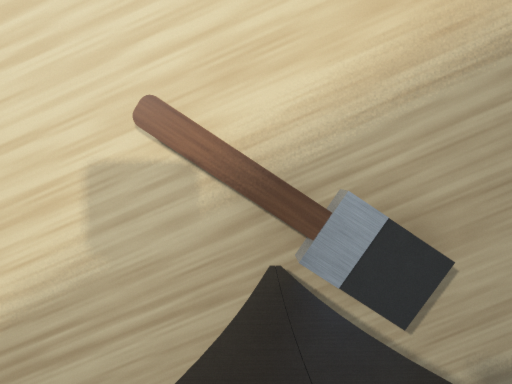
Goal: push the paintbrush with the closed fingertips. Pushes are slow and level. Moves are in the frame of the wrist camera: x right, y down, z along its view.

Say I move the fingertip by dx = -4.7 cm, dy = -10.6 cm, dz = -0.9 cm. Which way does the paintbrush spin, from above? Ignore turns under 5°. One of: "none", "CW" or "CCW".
CW

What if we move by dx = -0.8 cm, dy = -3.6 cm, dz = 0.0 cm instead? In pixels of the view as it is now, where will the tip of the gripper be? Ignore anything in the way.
(260, 213)

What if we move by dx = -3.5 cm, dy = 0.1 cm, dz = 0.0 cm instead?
(213, 278)
